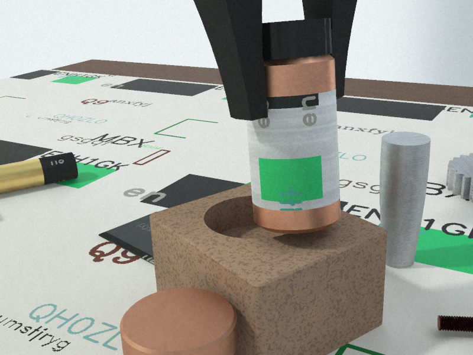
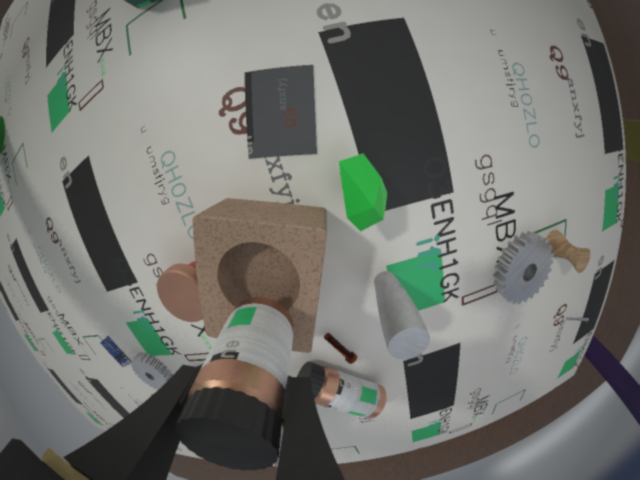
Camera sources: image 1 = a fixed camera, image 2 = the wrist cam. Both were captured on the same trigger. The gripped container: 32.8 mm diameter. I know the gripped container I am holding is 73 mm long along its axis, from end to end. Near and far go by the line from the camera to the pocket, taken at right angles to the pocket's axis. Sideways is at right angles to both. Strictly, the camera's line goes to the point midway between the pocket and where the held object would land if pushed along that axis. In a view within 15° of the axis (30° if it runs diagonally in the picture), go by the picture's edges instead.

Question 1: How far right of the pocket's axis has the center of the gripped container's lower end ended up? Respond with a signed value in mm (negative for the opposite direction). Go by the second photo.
10.0
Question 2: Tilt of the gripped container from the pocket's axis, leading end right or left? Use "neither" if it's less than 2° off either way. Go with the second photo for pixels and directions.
neither
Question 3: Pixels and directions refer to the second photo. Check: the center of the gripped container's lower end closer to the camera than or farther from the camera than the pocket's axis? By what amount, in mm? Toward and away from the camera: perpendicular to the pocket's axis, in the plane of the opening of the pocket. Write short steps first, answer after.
The second photo: leading end at (262, 323), pocket at (257, 282)
The first photo: leading end at (297, 221), pocket at (255, 215)
Let g be the gap along the axis, d the offset away from the second photo's camera, and s the offset to the right in the second photo
s ≈ 10.0 mm
In the second photo it looks 18.0 mm out along the axis: 0.55 g + 0.83 d - 0.06 s = 18.0
In the first photo it looks -2.7 mm out along the axis: 0.91 g - 0.39 d + 0.13 s = -2.7
Solving: g = 4.1 mm, d = 19.7 mm
=> 19.7 mm farther
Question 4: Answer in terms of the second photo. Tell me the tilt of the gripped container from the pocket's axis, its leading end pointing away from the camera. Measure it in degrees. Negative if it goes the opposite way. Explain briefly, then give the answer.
Leading end at (262, 323)
50 mm back along its center line: (240, 394)
If it were straight, that would be at (235, 403)
The difference has a component of 8.9 px closer to the camera
At about 1.31 px/mm, that's 8.9 / 1.31 = 6.8 mm
Its rear end leans asin(6.8 / 50) = 8° that way, so its leading end points farther from the camera
=> 8
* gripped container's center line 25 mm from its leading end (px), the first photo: (293, 156)
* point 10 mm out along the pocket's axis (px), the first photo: (254, 192)
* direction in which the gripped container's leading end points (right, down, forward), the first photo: [0.08, 0.97, 0.24]
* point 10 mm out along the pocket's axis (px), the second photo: (251, 293)
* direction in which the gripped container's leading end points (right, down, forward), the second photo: [-0.04, -0.23, 0.97]
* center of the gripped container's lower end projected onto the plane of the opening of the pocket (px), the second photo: (263, 318)
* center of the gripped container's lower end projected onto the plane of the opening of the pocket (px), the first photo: (297, 230)
